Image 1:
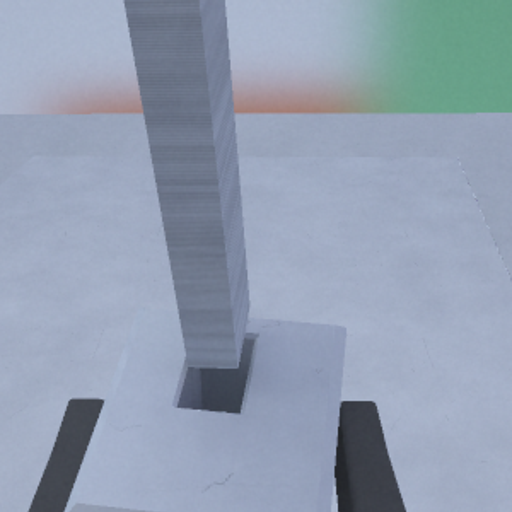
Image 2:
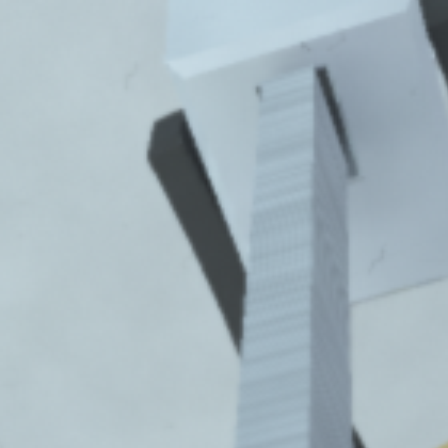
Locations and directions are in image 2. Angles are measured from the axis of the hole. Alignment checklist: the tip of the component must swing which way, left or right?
left
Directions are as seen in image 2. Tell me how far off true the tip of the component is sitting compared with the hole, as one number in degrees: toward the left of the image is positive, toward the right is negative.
-4°
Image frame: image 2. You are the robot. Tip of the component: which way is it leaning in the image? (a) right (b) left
a
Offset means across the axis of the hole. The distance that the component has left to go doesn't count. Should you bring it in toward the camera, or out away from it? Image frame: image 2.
Out away from it
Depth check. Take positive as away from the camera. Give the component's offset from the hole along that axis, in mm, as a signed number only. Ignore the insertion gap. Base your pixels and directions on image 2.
-3
